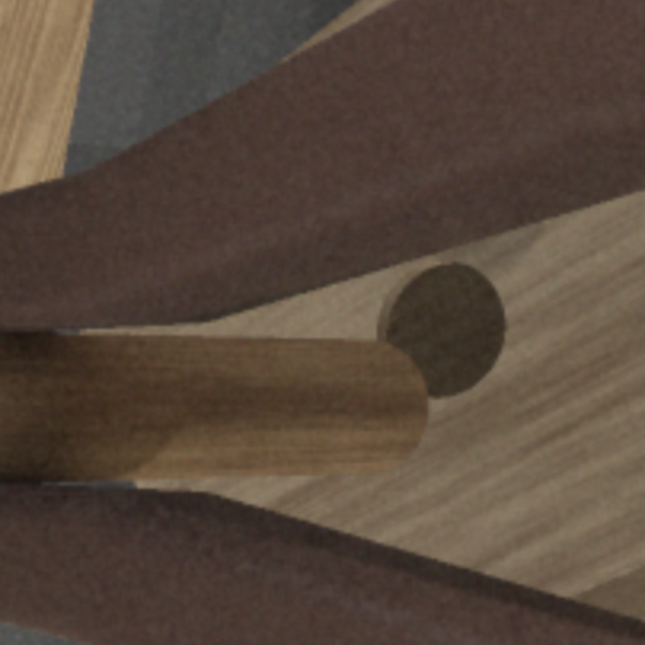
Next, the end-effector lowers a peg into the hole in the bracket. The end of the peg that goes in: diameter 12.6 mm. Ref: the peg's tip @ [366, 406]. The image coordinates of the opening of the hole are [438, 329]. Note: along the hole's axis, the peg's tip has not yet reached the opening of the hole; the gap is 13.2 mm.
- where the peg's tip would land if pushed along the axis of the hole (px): [456, 413]
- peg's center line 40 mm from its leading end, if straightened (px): [52, 383]
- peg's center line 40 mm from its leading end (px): [51, 407]
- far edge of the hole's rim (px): [377, 325]

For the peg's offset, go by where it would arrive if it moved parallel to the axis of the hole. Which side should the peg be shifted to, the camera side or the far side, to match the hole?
The far side, 2.9 mm.
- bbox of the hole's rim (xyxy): [376, 261, 505, 398]
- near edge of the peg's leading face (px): [428, 413]
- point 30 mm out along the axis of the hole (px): [226, 307]

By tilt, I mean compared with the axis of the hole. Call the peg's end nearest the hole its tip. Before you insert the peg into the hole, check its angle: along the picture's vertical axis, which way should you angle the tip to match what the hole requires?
Down

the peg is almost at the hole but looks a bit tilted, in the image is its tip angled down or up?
its tip is angled up.
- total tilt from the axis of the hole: 3°
